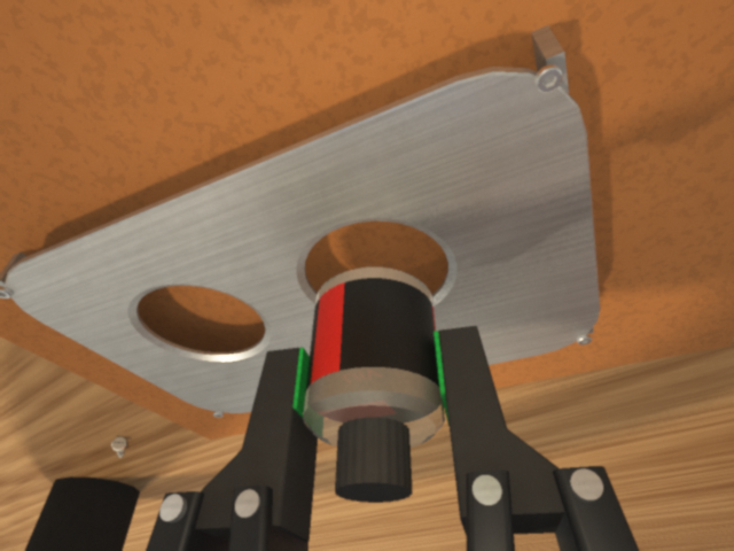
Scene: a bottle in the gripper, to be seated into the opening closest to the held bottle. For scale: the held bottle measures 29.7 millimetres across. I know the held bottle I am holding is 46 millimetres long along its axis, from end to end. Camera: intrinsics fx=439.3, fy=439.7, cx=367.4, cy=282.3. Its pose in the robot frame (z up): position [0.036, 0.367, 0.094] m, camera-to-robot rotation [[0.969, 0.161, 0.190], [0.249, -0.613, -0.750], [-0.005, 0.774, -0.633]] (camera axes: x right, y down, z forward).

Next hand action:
It's lined up and straight, so slide it straight in.
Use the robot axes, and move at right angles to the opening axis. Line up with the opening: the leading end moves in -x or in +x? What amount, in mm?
+x, 0.2 mm
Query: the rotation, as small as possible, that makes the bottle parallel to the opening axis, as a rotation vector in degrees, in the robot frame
[0, 0, 0]
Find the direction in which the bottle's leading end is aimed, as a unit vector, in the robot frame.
[0.01, 0.00, -1.00]
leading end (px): [374, 299]
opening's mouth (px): [376, 277]
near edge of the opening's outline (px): [376, 224]
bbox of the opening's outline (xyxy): [304, 224, 448, 318]
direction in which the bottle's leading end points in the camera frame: [0.01, -0.77, 0.63]
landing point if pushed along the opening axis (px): [374, 280]
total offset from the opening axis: 1.5 mm
